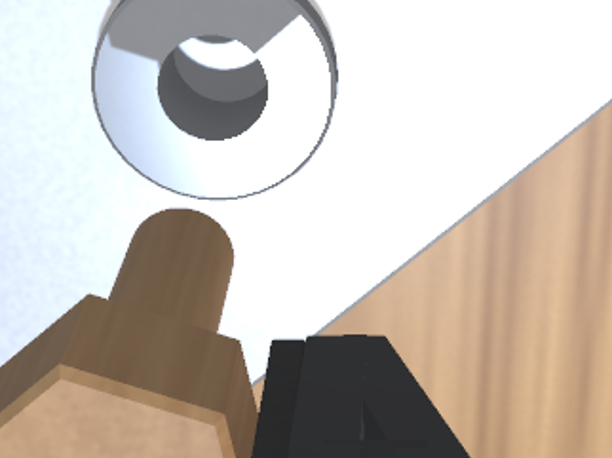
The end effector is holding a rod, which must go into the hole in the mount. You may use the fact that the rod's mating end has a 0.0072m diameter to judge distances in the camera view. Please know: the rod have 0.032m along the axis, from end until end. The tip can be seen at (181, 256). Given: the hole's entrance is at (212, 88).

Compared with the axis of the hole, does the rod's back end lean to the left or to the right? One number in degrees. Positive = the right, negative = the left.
0

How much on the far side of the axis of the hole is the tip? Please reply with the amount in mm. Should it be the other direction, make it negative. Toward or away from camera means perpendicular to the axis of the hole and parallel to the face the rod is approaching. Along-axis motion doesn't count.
5.0

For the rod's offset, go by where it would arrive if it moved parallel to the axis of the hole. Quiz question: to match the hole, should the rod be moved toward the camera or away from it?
Toward it
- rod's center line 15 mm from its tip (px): (149, 360)
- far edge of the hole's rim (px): (196, 137)
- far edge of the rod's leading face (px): (166, 301)
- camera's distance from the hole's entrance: 13.2 cm
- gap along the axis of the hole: 20.4 mm
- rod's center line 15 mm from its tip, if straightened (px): (149, 360)
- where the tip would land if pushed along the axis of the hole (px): (214, 150)
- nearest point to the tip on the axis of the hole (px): (179, 185)
